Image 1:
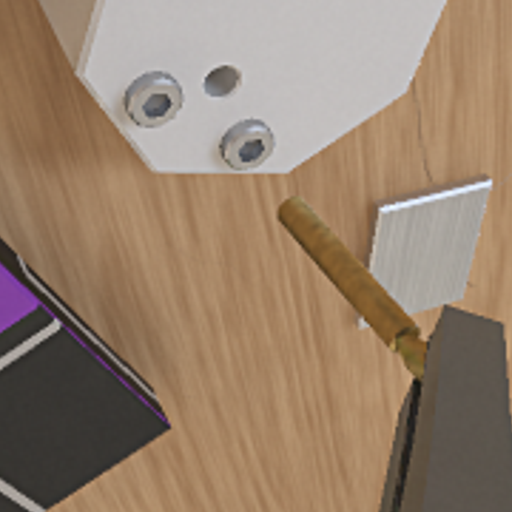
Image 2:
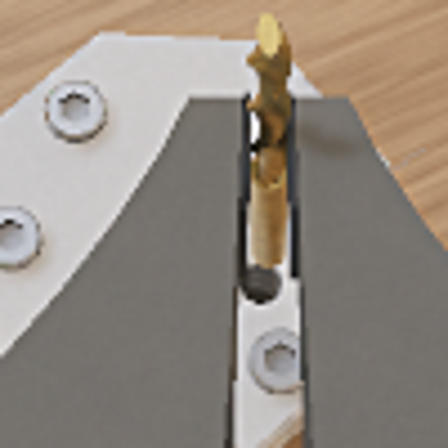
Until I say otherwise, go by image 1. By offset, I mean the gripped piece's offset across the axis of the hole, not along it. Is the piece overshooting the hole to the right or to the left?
left
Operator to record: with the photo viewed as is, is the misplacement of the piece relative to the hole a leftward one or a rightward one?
Leftward
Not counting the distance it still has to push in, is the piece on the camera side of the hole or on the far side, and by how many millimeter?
On the camera side, 2.4 mm.
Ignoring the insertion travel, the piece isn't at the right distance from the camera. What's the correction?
Move it farther from the camera.
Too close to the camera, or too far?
Too close.
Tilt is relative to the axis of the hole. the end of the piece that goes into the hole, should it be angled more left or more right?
right
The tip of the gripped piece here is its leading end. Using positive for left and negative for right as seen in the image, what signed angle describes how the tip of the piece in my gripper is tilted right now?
5°
